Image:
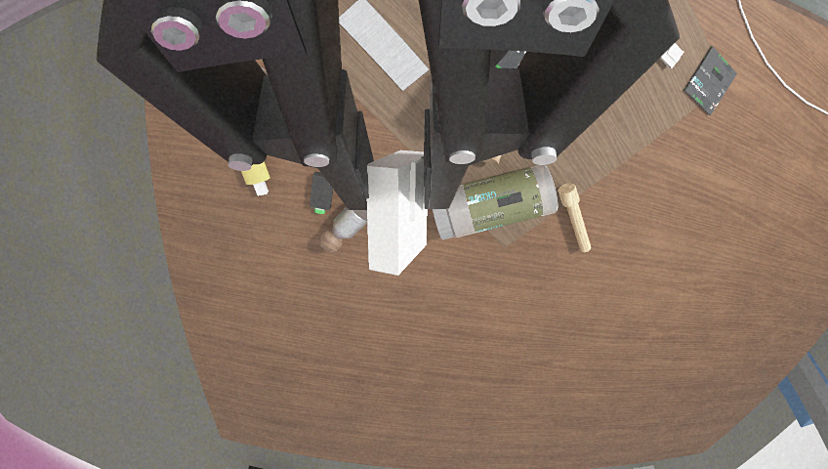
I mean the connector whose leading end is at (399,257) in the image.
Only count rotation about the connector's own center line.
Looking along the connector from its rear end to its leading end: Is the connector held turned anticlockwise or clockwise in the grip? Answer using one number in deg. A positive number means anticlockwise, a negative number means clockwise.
-21

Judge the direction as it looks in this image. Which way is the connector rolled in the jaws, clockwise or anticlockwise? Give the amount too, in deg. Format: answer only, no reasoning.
21° clockwise

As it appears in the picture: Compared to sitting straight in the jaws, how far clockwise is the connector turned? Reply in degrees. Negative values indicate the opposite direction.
21
